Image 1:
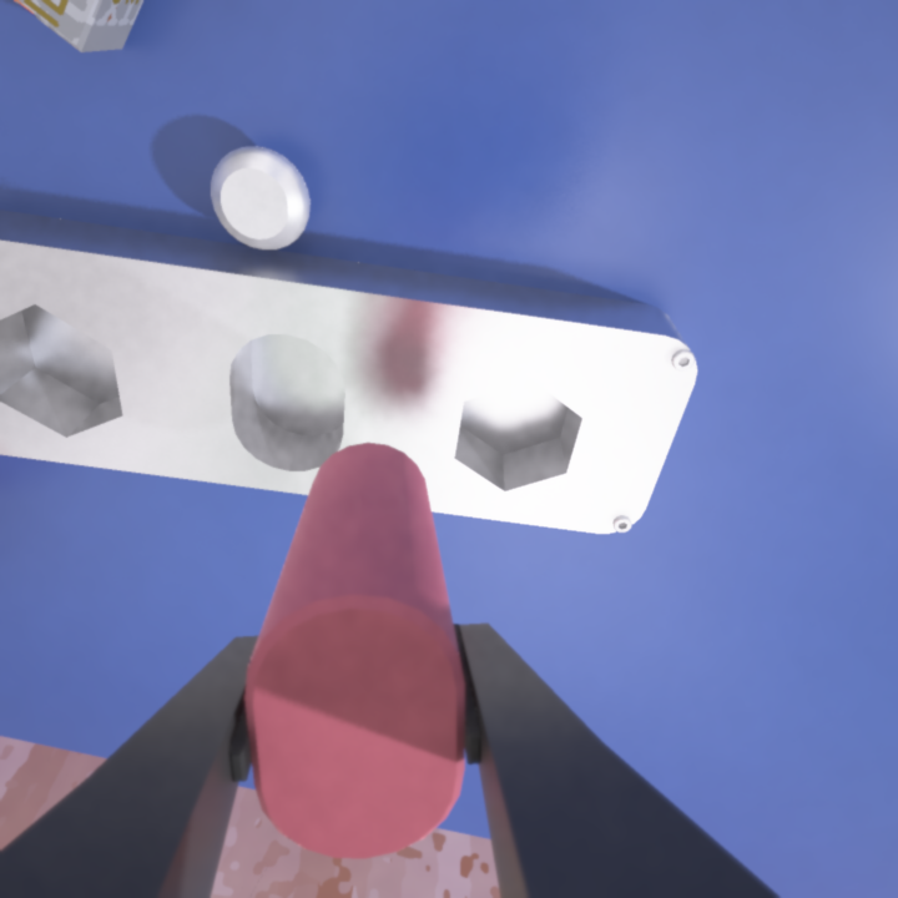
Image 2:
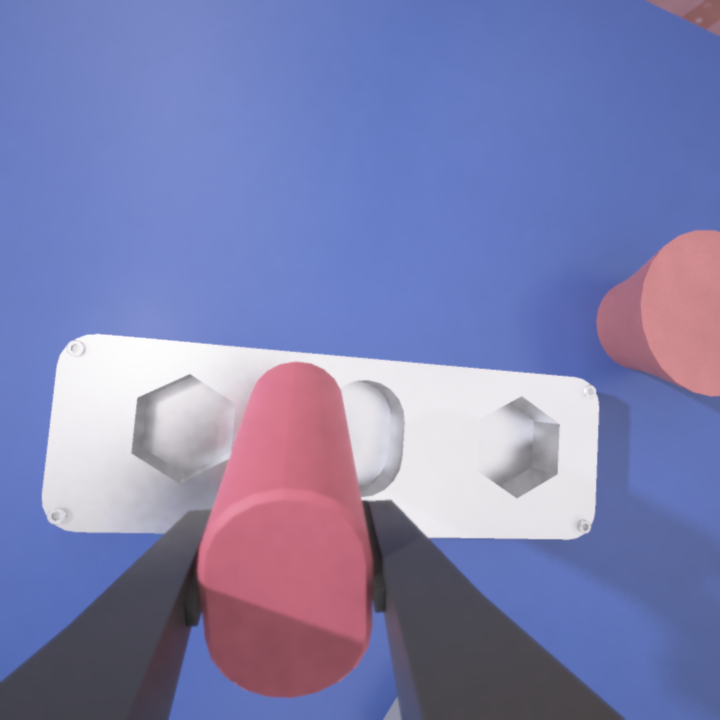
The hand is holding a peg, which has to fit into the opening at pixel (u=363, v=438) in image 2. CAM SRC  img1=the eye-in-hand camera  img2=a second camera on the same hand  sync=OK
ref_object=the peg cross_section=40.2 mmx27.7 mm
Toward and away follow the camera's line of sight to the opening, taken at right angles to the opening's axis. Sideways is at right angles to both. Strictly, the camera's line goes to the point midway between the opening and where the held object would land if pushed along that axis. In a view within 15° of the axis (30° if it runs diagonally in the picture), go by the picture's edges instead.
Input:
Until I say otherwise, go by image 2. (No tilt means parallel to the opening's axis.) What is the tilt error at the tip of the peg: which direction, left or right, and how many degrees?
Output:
Right, 6.6°
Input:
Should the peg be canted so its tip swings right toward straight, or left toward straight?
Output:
Left
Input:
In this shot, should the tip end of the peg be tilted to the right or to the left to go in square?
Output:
It should be tilted to the left.
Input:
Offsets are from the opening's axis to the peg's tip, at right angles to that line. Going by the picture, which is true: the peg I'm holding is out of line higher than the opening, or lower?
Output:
higher
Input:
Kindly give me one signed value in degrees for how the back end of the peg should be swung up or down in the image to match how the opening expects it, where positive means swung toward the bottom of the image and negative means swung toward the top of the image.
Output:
-18.7°
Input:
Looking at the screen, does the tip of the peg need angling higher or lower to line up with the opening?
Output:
Lower
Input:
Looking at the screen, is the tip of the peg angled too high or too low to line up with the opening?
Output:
Too high
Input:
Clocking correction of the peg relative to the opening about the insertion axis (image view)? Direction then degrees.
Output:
CW 7.6 deg
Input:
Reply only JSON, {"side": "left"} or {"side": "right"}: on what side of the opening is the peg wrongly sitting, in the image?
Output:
{"side": "left"}
